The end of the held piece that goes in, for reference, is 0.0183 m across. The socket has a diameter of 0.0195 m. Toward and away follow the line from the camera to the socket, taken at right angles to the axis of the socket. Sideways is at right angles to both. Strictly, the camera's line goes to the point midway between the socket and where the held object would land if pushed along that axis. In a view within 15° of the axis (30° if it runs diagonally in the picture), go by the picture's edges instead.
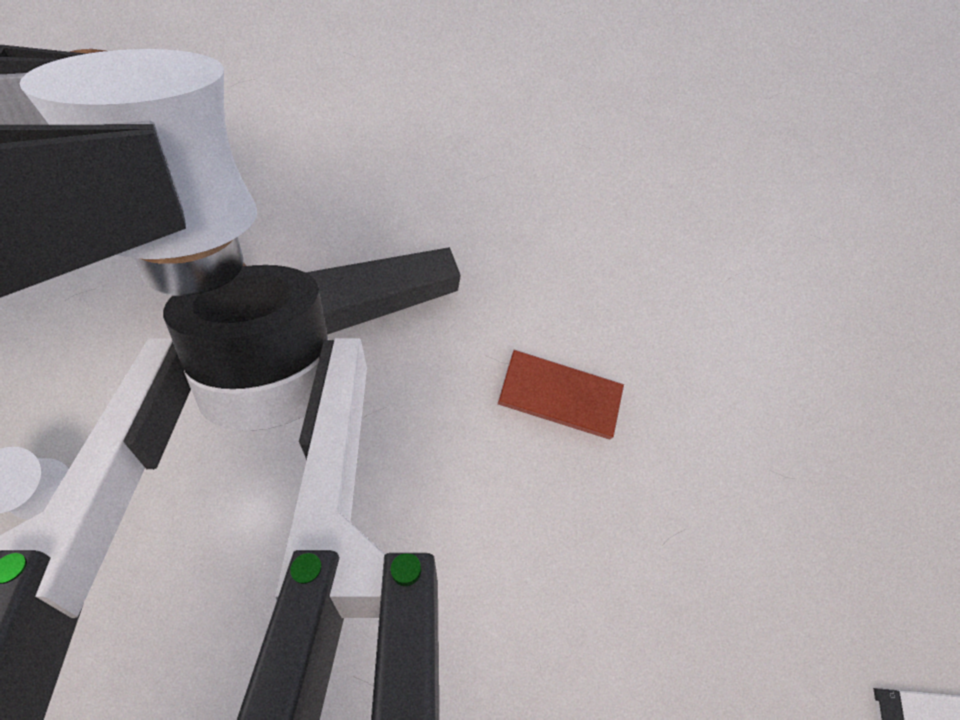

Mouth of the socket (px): (243, 297)
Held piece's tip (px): (195, 269)
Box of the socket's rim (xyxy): [192, 275, 291, 322]
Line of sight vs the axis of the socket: 63°
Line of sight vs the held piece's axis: 59°
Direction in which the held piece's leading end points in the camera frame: [-0.05, 0.73, 0.68]
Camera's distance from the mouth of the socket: 12.6 cm
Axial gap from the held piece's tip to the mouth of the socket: 7.8 mm
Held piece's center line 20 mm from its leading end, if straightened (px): (160, 164)
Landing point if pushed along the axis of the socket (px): (206, 304)
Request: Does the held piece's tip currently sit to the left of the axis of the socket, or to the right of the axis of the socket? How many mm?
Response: 7.0 mm left
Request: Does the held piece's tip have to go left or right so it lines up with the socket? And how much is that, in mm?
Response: 7.0 mm right
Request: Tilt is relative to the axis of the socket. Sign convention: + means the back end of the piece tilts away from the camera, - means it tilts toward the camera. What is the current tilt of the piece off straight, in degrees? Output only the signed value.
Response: -7
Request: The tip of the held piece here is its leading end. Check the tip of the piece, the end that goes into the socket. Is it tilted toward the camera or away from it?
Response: Away from it
